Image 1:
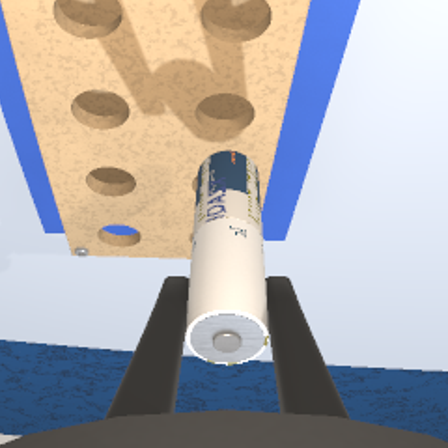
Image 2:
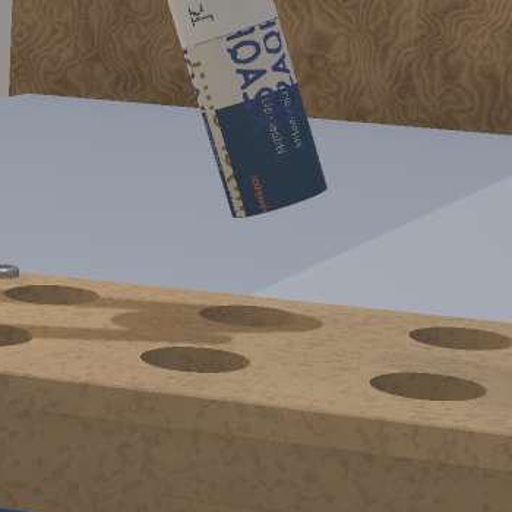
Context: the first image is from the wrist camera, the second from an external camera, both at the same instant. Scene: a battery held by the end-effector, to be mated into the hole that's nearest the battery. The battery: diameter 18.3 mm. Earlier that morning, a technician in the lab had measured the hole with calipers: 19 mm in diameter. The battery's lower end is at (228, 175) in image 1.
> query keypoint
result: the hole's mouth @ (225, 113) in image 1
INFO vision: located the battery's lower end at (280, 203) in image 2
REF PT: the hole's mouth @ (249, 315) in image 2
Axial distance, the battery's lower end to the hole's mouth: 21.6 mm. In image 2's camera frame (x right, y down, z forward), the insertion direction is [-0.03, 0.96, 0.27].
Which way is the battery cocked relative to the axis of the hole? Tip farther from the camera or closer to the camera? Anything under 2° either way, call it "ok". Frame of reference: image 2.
closer
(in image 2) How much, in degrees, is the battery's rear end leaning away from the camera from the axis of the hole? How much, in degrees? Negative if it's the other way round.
3
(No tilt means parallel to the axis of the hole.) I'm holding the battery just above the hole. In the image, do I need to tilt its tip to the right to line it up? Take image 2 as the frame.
No
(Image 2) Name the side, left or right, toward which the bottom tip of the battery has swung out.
right
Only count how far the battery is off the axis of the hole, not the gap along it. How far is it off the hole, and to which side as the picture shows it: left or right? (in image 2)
4.3 mm to the right
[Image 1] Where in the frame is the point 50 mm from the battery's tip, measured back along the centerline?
(227, 292)
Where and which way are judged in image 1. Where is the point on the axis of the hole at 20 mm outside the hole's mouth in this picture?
(224, 163)
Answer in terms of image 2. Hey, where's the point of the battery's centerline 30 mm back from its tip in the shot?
(234, 48)
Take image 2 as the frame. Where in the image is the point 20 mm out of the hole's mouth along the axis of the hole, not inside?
(256, 211)
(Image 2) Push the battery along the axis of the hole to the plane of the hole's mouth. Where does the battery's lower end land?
(271, 316)
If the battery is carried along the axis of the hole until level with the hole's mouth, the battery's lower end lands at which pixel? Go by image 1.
(228, 122)
